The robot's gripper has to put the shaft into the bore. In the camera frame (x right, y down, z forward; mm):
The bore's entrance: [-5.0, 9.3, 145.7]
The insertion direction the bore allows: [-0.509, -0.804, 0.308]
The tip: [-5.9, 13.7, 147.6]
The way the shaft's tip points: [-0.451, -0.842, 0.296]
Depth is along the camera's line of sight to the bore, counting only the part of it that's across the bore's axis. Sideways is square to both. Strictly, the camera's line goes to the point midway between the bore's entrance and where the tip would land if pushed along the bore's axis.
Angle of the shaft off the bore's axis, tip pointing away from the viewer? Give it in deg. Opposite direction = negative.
-1

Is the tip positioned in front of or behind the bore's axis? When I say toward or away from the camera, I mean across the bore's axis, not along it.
Behind

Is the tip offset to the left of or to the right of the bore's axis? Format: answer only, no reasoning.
Left

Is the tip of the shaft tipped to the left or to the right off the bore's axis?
Right
